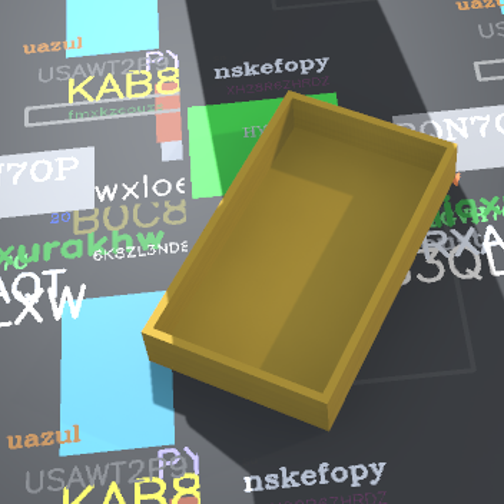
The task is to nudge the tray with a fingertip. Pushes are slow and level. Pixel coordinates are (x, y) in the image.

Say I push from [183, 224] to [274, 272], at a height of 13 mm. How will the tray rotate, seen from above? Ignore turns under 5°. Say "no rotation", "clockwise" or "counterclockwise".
counterclockwise
